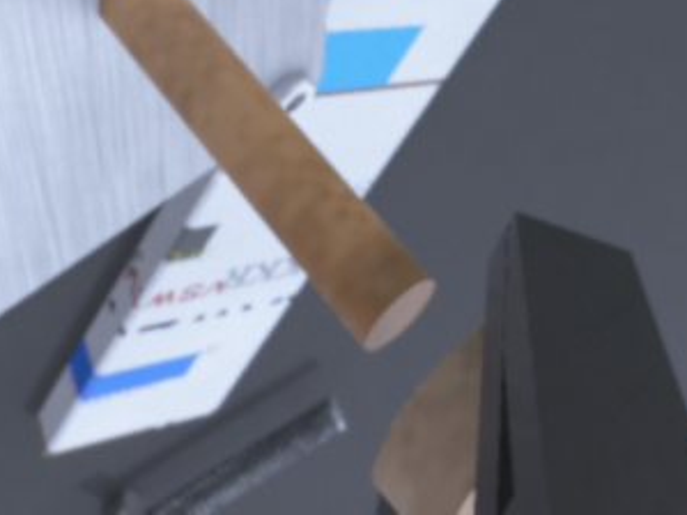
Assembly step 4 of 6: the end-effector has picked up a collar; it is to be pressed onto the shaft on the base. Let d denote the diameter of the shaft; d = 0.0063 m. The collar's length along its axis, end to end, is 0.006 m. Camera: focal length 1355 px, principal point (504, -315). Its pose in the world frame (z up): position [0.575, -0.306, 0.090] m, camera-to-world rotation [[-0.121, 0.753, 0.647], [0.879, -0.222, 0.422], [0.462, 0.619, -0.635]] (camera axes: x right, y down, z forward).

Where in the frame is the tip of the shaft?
(399, 315)

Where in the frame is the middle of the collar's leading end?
(454, 391)

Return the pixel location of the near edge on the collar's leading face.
(433, 367)

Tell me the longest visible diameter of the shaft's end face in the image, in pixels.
96

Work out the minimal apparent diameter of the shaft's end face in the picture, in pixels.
25

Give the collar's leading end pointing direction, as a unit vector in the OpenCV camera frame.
[-0.70, -0.49, 0.52]

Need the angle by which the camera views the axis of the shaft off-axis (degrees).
74

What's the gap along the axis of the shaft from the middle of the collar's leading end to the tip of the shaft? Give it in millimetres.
6 mm

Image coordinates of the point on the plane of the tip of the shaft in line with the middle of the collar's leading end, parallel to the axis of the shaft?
(392, 317)

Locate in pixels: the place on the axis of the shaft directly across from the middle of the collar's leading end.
(460, 388)

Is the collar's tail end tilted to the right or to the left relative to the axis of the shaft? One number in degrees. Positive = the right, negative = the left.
2

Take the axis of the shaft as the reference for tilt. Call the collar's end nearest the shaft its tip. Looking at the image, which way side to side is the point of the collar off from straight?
Left

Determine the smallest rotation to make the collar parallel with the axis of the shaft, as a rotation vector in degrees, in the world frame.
[2, 3, -1]

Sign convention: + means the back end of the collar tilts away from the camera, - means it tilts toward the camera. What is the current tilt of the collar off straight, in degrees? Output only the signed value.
-2

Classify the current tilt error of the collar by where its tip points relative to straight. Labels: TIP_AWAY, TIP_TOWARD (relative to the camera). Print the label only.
TIP_AWAY

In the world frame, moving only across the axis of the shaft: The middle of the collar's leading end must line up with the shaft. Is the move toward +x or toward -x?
+x

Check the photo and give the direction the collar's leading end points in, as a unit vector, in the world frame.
[0.05, -0.29, -0.96]

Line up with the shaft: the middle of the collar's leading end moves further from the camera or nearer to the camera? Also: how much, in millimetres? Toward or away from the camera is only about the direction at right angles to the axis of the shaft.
1 mm further
